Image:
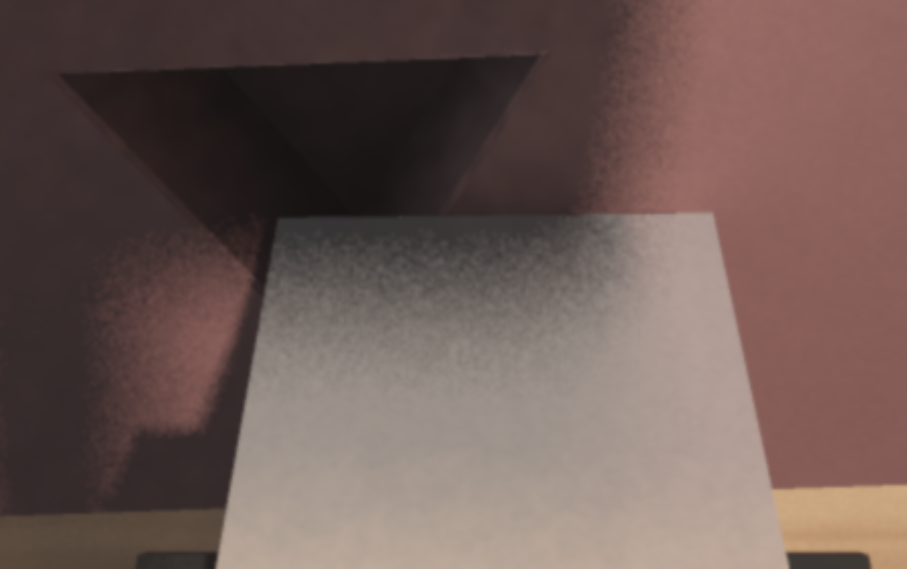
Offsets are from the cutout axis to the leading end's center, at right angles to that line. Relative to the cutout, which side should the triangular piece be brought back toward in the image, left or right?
Left

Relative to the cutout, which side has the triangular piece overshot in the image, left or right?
Right

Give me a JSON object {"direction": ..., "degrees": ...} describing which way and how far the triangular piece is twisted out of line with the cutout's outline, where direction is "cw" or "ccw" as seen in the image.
{"direction": "cw", "degrees": 3}

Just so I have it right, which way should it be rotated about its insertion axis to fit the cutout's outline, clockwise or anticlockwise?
Anticlockwise

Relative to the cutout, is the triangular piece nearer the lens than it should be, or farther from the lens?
Farther
